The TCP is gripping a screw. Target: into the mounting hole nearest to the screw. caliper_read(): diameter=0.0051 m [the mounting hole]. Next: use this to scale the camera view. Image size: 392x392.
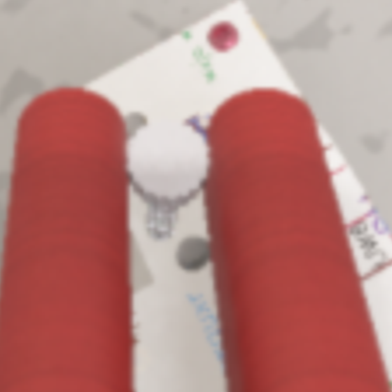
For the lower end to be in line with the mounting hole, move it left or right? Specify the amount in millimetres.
1.2 mm right
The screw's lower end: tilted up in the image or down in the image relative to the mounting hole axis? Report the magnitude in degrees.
6° up
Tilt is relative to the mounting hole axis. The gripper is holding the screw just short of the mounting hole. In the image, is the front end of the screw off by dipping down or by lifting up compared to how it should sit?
up
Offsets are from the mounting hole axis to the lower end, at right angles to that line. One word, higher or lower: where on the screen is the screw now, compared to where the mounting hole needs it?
lower
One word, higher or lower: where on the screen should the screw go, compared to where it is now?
higher
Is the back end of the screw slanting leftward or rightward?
It slants rightward.
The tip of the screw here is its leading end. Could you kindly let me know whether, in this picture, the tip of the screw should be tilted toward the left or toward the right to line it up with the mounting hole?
The tip should be tilted toward the right.
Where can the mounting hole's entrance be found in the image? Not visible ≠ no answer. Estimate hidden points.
(193, 253)
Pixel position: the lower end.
(160, 226)
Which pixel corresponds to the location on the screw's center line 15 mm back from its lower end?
(165, 182)
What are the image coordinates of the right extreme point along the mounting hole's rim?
(211, 250)
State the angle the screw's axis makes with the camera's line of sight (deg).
20
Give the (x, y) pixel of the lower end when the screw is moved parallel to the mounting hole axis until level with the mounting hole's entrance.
(185, 262)
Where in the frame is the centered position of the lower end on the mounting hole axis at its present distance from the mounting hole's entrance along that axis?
(168, 217)
